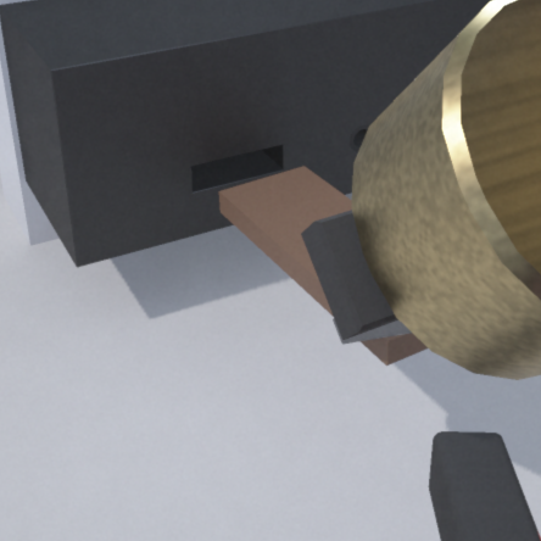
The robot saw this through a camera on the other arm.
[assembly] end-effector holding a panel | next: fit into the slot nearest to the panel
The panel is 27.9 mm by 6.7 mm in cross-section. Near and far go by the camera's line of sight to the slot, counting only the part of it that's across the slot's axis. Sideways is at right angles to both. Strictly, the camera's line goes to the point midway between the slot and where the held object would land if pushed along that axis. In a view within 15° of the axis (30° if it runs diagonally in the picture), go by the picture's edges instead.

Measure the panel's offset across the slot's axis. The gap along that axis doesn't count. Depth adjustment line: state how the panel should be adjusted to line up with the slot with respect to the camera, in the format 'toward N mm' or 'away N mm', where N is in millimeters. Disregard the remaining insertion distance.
toward 3.9 mm
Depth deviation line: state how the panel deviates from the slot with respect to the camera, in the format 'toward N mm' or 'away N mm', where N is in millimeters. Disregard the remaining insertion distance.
away 3.9 mm
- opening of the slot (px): [239, 168]
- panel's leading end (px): [262, 188]
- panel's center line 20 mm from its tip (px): [298, 217]
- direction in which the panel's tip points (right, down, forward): [-0.49, -0.41, 0.77]
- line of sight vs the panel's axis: 39 degrees
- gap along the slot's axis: 9.5 mm
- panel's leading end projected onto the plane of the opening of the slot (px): [248, 174]
